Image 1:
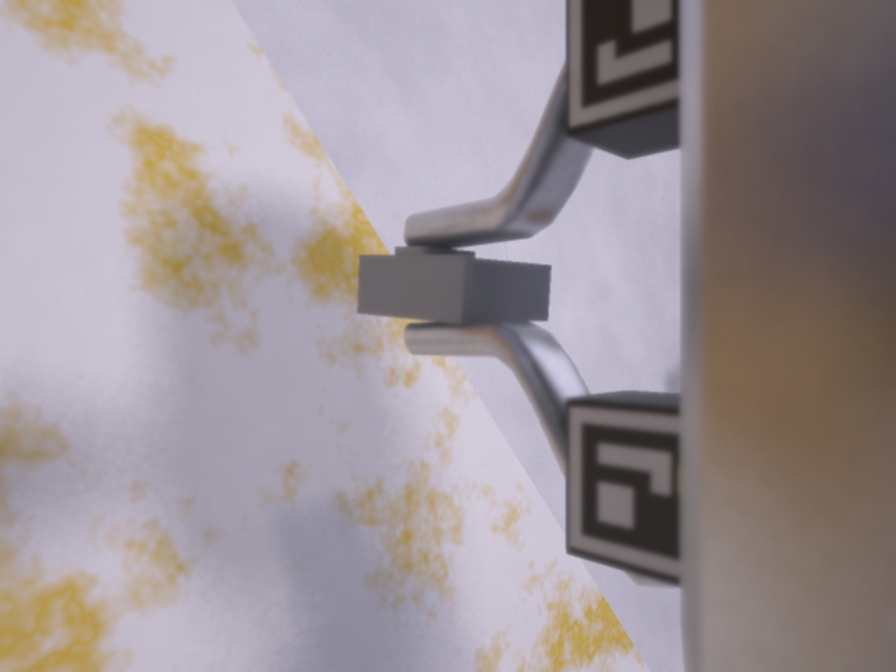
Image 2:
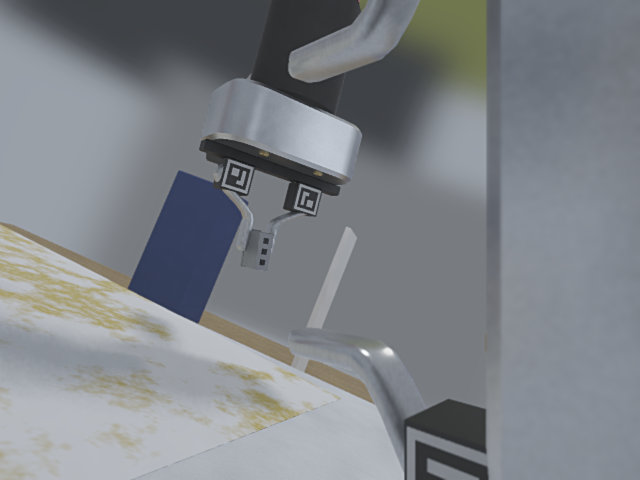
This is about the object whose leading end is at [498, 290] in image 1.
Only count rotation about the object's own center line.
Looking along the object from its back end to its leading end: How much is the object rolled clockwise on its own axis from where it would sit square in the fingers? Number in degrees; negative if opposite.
5.0

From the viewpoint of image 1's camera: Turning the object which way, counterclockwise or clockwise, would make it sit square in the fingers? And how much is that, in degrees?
Counterclockwise, 5.0°

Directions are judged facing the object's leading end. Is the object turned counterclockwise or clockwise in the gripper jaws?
Counterclockwise

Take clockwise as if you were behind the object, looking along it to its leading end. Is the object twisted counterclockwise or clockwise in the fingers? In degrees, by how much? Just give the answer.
Clockwise, 5.0°

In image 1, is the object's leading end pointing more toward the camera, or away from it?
Away

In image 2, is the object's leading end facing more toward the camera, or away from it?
Toward
